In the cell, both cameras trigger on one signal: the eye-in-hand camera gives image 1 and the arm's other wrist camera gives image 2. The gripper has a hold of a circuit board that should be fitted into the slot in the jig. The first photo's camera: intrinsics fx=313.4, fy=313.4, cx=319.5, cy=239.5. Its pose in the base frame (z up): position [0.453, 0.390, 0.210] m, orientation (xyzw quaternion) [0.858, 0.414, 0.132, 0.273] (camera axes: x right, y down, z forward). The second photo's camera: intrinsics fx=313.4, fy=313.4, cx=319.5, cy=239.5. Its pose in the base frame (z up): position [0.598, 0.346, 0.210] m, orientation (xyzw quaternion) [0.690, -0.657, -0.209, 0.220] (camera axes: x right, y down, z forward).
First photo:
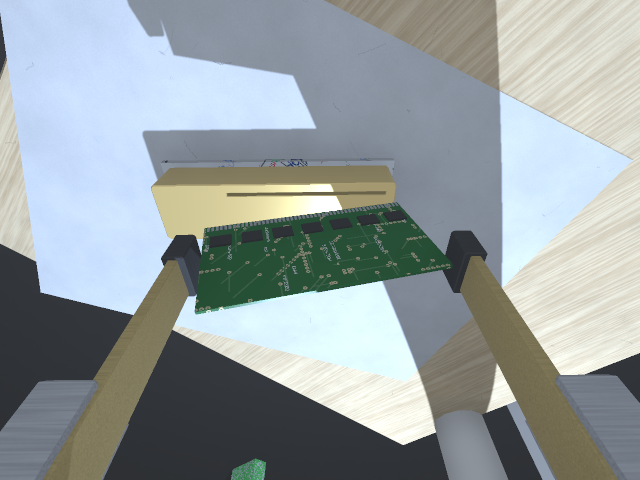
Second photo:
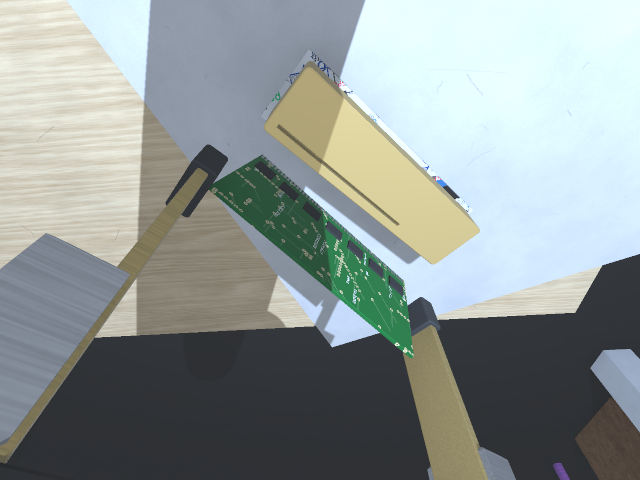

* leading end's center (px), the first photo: [305, 215]
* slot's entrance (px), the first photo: [306, 194]
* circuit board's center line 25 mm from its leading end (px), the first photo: [316, 243]
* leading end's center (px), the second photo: [336, 222]
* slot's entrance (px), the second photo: [344, 180]
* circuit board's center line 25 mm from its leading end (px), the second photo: [329, 243]
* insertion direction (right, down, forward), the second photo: [0.00, -0.58, 0.82]
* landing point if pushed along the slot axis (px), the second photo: [333, 188]
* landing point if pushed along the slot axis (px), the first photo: [308, 182]
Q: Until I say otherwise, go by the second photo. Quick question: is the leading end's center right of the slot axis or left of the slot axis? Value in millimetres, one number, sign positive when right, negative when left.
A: -7.0
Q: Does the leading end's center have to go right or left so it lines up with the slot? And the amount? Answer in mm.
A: 7.0 mm right
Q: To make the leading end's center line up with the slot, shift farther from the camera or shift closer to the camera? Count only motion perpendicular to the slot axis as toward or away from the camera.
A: closer
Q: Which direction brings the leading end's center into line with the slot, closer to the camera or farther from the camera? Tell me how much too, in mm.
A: 4.1 mm closer
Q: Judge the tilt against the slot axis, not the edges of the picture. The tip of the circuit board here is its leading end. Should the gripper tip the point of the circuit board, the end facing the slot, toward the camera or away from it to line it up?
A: Toward the camera
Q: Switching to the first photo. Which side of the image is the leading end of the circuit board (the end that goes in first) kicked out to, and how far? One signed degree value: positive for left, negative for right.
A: 13°
